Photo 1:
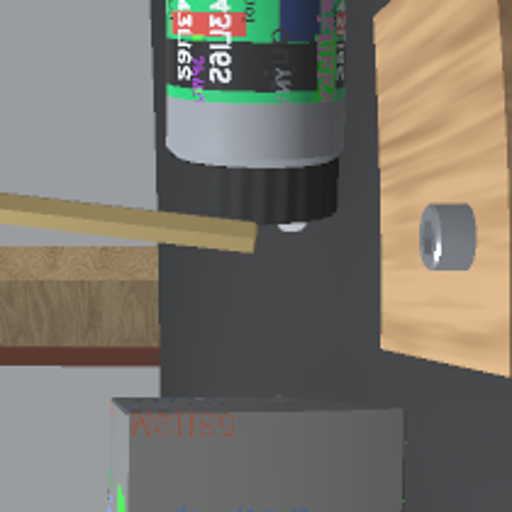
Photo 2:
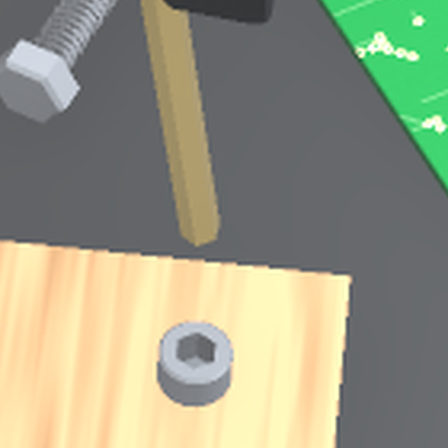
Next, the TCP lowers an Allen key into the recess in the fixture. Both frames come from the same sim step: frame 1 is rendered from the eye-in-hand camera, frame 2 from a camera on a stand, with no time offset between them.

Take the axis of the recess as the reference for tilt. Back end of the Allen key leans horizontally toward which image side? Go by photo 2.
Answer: Left

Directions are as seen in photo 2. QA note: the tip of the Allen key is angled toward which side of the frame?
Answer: Right

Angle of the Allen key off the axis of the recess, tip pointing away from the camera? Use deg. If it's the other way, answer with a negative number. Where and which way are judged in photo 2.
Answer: +2

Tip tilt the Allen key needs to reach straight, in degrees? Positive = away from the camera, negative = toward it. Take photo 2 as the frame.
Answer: -2°

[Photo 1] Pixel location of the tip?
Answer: (254, 237)

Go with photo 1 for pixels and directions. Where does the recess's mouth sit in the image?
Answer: (427, 237)

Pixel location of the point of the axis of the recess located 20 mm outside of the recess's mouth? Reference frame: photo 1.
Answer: (275, 239)

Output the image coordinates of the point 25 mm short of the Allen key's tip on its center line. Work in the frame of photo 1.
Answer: (55, 214)

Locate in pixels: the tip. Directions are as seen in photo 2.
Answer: (200, 230)

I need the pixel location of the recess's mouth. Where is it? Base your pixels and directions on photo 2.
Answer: (195, 350)

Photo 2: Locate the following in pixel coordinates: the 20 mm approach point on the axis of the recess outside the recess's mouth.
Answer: (201, 249)

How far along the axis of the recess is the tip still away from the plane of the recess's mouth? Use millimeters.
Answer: 22.7 mm

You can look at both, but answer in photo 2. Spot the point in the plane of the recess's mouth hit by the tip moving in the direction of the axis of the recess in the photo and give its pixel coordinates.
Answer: (194, 345)

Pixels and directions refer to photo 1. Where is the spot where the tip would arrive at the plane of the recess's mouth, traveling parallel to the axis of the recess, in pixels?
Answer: (429, 235)
